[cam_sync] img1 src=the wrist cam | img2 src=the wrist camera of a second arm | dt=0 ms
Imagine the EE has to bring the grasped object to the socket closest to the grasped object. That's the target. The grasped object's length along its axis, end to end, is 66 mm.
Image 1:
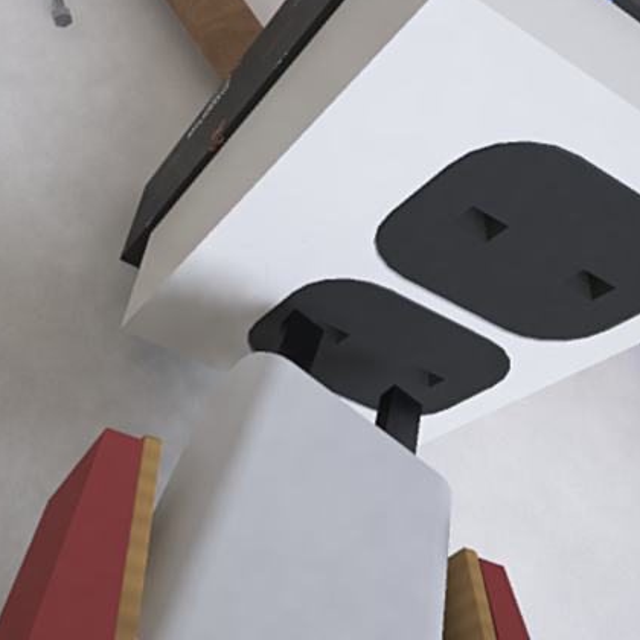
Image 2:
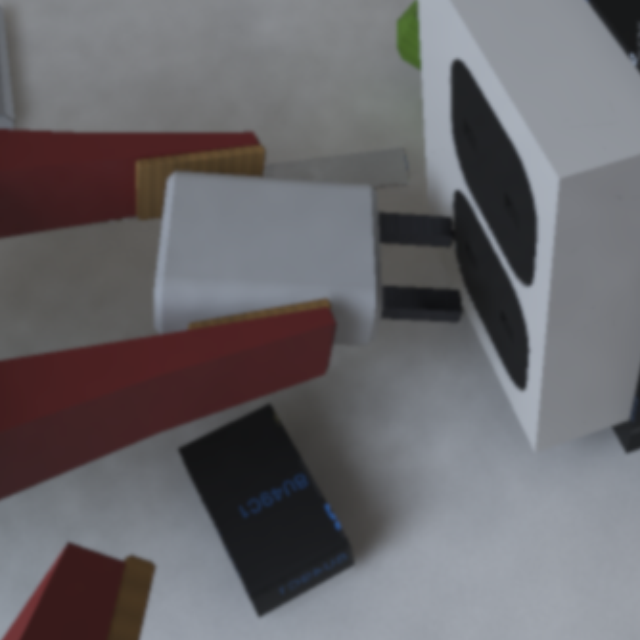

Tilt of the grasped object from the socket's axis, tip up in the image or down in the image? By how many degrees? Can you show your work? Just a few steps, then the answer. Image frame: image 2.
Tip at [456, 268]
50 mm back along its center line: [234, 255]
If it were straight, that would be at [243, 334]
The difference has a component of 78.7 px up in the image
At about 4.54 px/mm, that's 78.7 / 4.54 = 17.3 mm
Its rear end leans asin(17.3 / 50) = 20° that way, so its tip points down in the image
Answer: Down, 20 deg
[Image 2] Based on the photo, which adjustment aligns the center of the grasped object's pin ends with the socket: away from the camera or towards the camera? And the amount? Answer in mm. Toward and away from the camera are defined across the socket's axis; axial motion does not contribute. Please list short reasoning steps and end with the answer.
Image 2: tip at [456, 268], socket at [488, 290]
Image 1: tip at [353, 361], socket at [376, 355]
Let g be the gap along the axis, d the offset away from image 2's camera, and s the offset downward in image 2
s ≈ -7.0 mm
In image 2 it looks 5.5 mm out along the axis: 0.97 g + 0.24 d = 5.5
In image 1 it looks -4.0 mm across the axis (right is positive): -0.95 d + 0.32 s = -4.0
Solving: g = 5.2 mm, d = 1.9 mm
Answer: Towards, 1.9 mm
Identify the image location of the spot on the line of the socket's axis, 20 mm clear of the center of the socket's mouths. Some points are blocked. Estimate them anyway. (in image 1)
[370, 459]
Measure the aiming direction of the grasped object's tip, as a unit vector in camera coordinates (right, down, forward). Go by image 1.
[0.26, -0.46, 0.85]
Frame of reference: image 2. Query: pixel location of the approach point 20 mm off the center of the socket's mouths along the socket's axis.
[405, 316]
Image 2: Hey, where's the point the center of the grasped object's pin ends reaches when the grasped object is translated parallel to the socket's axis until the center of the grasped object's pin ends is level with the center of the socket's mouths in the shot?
[477, 261]
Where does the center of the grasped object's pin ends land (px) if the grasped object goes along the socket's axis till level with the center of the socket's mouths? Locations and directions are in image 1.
[355, 335]
